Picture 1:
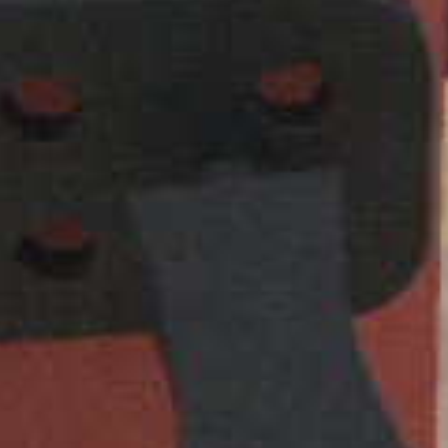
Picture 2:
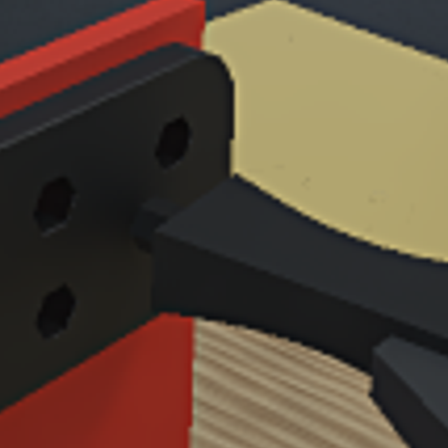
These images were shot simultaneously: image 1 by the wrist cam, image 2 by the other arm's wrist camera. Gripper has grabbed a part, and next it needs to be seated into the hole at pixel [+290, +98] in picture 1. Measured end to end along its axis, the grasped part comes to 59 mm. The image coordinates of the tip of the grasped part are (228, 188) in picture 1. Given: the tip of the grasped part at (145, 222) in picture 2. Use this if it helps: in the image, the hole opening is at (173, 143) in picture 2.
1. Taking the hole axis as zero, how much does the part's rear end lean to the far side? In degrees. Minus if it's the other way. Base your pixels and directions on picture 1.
1
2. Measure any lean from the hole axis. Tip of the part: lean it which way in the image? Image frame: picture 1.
Right
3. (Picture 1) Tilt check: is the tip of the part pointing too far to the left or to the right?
left
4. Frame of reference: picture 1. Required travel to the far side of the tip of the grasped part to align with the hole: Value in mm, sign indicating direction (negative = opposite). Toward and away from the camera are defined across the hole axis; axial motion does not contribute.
-11
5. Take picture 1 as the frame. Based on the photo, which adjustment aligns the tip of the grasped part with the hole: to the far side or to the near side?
near side
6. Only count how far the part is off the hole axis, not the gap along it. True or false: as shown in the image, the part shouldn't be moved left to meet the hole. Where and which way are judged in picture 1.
True
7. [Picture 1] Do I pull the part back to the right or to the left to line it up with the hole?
right
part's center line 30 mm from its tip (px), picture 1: (262, 365)
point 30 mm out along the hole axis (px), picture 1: (306, 257)
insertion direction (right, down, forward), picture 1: [-0.12, -0.42, 0.90]
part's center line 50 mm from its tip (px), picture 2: (435, 329)
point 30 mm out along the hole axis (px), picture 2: (333, 205)
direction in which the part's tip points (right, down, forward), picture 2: [-0.84, -0.23, 0.50]
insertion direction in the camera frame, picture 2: [-0.78, -0.24, 0.58]
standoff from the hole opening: 1 mm
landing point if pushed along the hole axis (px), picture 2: (142, 220)
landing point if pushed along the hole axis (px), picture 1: (227, 185)
